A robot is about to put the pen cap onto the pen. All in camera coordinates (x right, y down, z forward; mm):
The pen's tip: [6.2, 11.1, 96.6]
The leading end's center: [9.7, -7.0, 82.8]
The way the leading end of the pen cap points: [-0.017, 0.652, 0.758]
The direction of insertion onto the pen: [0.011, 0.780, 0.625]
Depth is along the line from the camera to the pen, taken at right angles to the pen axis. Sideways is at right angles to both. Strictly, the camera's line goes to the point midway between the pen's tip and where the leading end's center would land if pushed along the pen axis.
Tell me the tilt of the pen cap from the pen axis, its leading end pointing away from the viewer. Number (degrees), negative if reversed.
10
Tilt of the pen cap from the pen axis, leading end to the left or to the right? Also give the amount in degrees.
Left, 3 degrees
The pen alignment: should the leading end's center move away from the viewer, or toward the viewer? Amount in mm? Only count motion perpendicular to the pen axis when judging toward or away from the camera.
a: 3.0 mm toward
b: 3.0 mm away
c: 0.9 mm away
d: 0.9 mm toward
d
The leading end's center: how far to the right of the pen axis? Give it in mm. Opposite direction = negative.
3.8
